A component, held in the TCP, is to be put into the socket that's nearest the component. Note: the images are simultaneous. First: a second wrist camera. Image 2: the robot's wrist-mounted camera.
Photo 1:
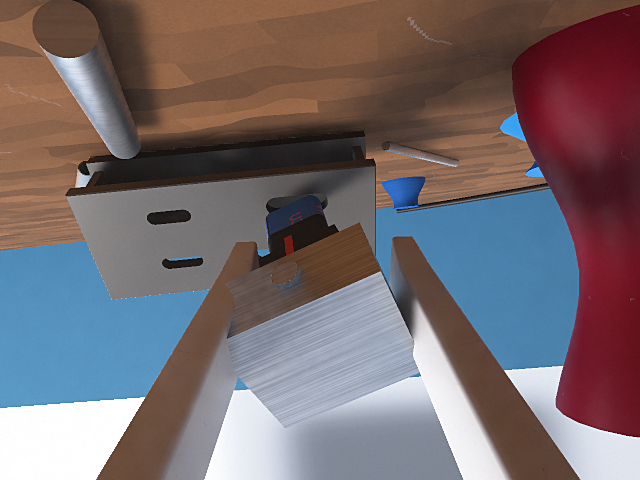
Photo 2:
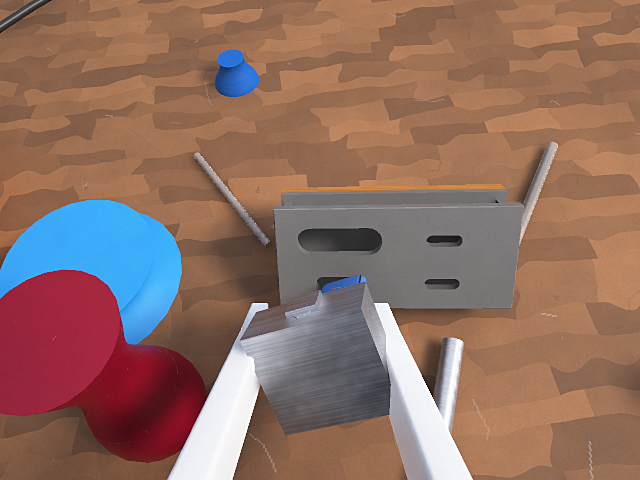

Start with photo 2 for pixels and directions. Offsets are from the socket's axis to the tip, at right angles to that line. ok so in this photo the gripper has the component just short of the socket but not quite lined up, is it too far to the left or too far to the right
too far to the right
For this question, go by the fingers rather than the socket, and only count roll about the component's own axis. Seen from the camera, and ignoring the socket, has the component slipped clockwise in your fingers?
No
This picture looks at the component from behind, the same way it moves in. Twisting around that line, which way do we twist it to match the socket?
Clockwise.
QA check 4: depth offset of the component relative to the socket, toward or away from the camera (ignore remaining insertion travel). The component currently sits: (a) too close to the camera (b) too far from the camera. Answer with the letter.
a
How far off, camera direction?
0.9 mm too close to the camera.
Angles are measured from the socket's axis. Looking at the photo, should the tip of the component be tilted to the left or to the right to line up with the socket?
To the left.
